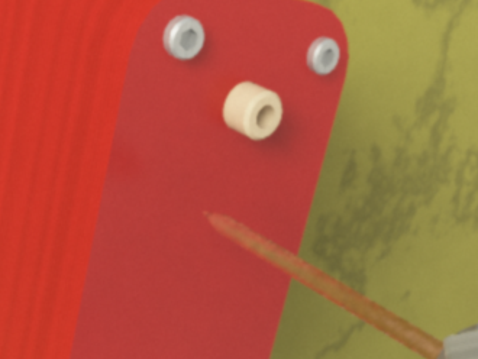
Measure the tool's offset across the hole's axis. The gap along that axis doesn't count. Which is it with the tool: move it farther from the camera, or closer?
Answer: Move it farther from the camera, 3.5 mm.
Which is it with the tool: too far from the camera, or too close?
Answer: Too close to the camera, 3.5 mm.
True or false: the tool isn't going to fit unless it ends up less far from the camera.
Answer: False
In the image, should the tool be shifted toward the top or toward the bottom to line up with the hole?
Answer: Toward the top
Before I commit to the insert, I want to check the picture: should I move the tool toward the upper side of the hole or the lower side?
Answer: Move it toward the upper side in the picture.
